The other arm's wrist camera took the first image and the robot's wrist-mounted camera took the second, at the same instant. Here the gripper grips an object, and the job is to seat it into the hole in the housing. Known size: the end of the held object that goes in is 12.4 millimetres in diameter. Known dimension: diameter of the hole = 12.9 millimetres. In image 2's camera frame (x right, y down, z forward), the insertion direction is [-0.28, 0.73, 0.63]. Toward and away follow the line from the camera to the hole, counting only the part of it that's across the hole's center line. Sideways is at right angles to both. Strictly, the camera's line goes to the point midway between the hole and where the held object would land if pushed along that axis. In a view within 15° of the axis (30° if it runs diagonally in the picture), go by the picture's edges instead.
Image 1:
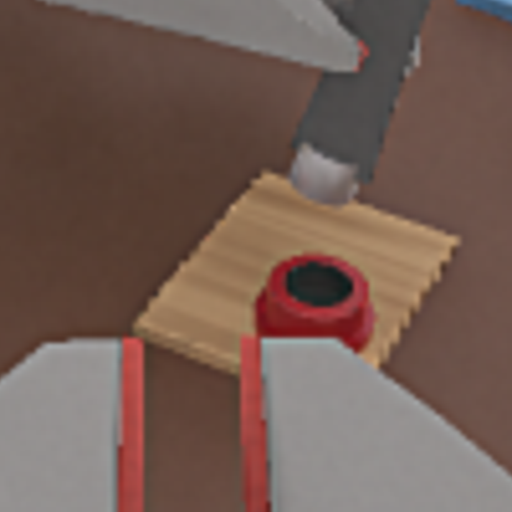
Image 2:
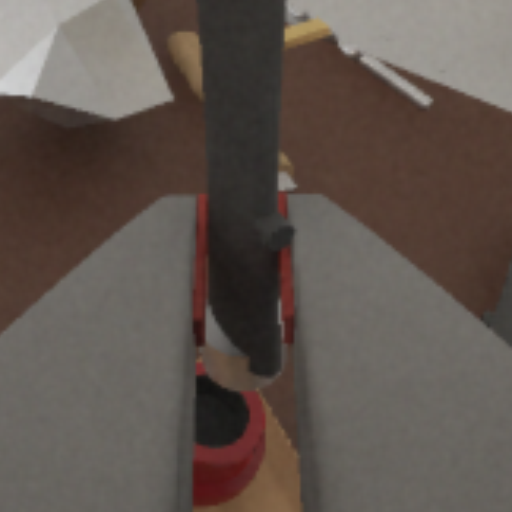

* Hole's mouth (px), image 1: (318, 284)
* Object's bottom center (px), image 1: (320, 189)
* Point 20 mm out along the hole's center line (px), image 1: (330, 199)
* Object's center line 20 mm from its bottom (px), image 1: (356, 93)
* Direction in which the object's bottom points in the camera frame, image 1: [-0.29, 0.83, 0.48]
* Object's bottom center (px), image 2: (244, 356)
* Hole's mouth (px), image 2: (210, 409)
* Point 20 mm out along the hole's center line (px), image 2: (244, 338)
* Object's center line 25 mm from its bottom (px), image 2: (242, 237)
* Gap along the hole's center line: 2.0 cm
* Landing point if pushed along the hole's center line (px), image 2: (209, 427)
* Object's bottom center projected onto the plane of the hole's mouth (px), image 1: (309, 274)

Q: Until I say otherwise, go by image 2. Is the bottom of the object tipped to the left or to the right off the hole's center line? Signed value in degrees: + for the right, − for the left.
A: 15

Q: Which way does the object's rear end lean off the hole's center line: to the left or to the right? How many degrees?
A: 15 degrees left

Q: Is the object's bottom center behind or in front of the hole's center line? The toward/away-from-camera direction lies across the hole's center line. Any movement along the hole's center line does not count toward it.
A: In front

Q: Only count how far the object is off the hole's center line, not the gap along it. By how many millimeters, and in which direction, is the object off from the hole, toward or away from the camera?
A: 3 mm toward the camera

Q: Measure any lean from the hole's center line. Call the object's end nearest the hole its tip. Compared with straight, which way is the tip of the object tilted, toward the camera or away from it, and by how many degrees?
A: Away from the camera, 7°

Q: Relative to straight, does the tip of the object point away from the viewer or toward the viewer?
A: away
